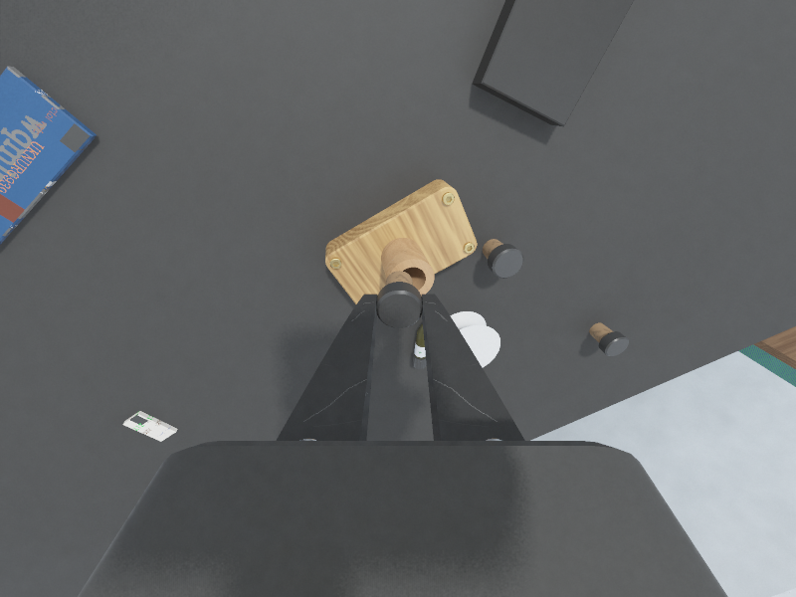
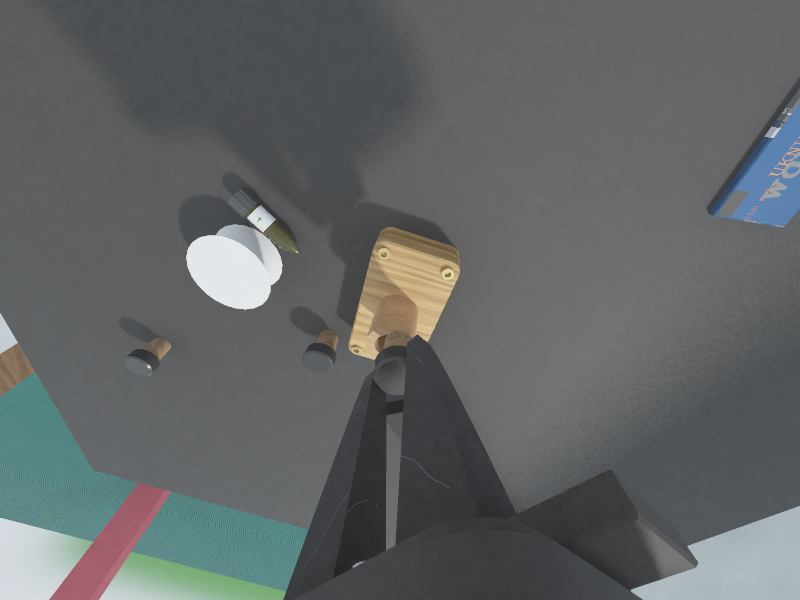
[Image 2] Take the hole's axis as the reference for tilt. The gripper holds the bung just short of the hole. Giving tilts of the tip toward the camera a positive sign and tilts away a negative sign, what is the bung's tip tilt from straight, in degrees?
-9°
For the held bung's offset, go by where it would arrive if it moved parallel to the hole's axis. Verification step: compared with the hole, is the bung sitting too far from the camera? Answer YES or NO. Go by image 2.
NO
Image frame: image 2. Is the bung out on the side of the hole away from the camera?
No
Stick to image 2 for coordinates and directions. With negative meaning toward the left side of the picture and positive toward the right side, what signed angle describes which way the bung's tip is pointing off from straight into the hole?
-5°
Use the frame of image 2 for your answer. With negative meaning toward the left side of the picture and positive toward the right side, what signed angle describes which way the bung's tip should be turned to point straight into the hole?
+5°
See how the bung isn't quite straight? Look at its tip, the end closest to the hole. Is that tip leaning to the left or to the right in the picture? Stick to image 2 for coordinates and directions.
Left
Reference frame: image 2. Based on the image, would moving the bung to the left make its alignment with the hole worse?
No
